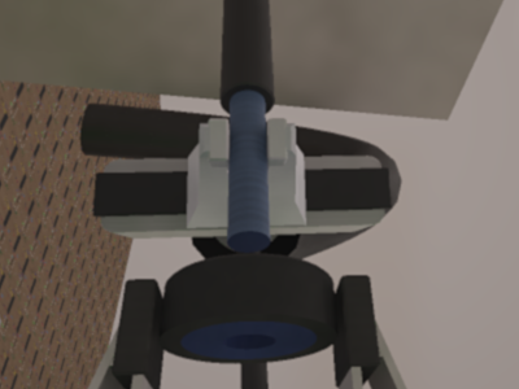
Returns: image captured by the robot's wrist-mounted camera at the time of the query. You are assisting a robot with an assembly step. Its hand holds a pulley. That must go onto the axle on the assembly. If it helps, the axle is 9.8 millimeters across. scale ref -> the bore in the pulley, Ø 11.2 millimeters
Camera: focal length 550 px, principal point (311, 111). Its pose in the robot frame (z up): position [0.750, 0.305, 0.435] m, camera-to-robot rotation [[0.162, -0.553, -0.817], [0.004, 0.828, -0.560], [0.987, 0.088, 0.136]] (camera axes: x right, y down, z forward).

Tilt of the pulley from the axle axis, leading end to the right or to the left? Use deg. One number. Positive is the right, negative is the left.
1
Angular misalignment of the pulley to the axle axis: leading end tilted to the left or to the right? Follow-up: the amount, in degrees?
1 deg right
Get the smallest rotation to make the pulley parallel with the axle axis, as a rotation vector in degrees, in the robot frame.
[1, 0, -5]
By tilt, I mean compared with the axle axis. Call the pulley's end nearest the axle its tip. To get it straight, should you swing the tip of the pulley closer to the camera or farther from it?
farther
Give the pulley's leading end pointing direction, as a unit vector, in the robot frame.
[-0.07, -1.00, -0.04]
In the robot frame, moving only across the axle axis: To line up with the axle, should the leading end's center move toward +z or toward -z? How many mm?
0.6 mm -z
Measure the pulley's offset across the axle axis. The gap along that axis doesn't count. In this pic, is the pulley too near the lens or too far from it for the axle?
Too far
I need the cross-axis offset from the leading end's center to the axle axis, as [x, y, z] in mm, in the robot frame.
[3.9, -0.6, -0.6]
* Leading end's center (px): (250, 285)
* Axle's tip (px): (248, 242)
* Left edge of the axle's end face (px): (227, 242)
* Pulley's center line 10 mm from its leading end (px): (249, 332)
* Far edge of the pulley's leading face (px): (250, 312)
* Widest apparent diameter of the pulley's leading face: 168 px
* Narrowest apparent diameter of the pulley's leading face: 60 px
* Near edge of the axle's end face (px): (248, 231)
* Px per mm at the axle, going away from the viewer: 2.2
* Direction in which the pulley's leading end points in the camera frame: [-0.05, -0.79, 0.61]
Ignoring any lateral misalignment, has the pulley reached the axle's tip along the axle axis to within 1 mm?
No
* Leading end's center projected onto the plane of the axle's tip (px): (250, 250)
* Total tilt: 5 deg
